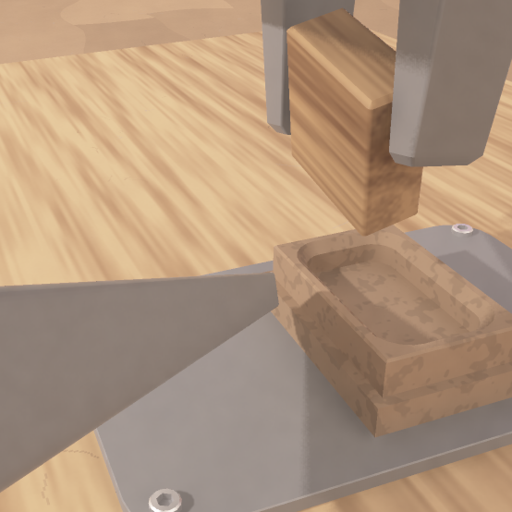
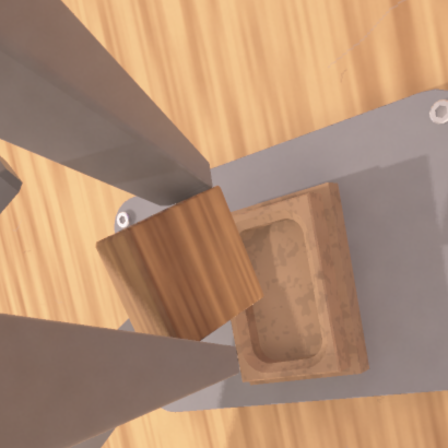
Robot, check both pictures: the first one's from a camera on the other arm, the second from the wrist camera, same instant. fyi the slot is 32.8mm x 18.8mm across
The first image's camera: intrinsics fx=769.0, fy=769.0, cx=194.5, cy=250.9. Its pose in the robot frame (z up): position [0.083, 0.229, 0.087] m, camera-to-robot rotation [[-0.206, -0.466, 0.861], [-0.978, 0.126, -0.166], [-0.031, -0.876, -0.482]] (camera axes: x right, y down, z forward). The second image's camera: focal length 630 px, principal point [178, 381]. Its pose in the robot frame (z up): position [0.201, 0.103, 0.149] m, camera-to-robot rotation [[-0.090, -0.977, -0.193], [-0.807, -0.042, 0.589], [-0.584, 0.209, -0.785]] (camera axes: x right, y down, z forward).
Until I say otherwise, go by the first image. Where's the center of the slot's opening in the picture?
[388, 280]
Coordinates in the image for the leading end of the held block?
[351, 185]
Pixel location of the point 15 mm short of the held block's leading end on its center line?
[353, 119]
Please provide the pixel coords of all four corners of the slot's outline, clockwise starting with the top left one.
[299, 249], [384, 231], [493, 317], [394, 342]
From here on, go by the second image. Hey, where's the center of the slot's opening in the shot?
[272, 294]
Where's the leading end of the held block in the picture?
[226, 246]
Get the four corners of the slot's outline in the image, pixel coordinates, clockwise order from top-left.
[226, 233], [296, 214], [321, 357], [251, 366]
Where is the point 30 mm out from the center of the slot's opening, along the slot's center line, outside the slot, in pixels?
[202, 309]
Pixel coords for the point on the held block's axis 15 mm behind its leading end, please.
[181, 272]
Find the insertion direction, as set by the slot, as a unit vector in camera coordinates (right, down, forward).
[0.58, -0.21, 0.78]
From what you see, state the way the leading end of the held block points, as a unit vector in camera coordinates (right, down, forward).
[0.65, -0.48, 0.59]
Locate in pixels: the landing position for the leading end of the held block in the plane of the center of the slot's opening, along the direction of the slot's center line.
[257, 244]
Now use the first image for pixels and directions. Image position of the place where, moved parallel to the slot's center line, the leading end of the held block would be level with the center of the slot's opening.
[346, 251]
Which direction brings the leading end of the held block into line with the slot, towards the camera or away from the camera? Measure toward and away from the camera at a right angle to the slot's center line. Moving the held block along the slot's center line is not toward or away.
Towards
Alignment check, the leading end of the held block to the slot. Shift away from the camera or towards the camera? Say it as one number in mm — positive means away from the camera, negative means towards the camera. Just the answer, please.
-9.3
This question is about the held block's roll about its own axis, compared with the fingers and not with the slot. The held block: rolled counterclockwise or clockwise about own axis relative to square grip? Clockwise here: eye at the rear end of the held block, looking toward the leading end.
Clockwise
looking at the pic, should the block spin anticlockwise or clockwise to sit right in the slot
clockwise
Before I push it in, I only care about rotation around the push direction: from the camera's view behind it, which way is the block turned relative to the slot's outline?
Counterclockwise
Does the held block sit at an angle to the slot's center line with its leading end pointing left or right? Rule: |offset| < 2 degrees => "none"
none
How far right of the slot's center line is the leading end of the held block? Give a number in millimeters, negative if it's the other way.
-8.0
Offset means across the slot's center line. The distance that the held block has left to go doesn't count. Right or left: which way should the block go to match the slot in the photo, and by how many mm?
Right, 8.0 mm
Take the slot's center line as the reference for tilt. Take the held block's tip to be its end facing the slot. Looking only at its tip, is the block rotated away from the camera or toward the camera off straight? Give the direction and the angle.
Away from the camera, 20°
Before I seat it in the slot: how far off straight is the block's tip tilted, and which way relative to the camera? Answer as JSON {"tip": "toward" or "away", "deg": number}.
{"tip": "away", "deg": 20}
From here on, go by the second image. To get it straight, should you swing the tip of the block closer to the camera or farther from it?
farther
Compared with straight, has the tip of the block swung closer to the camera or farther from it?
closer
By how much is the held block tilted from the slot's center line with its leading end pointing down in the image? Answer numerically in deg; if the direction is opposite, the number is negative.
-17
